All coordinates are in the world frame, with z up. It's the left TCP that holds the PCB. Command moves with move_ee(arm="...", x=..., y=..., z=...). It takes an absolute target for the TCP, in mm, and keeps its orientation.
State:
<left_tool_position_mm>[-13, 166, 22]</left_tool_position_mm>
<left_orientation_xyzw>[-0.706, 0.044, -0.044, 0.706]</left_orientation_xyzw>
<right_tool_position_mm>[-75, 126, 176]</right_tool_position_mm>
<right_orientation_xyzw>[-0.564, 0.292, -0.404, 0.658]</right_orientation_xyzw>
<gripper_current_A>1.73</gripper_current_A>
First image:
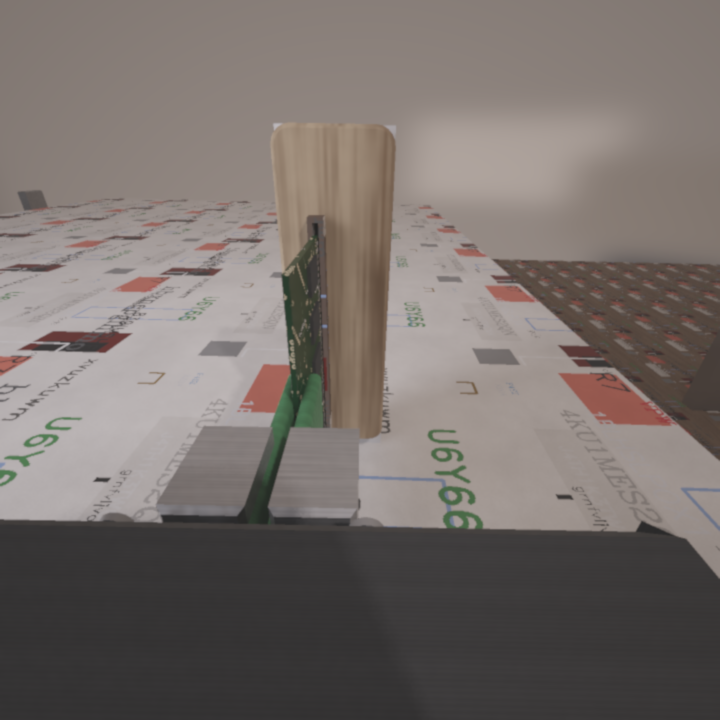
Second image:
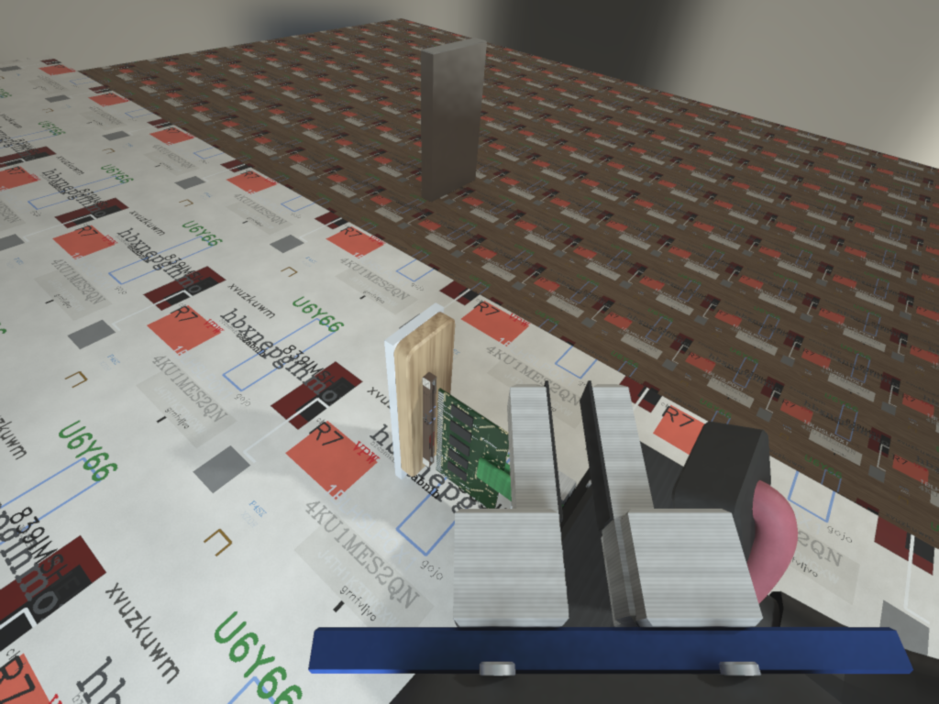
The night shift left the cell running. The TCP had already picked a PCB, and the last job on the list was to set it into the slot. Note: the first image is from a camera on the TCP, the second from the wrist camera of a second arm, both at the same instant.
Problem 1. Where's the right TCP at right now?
[-75, 126, 176]
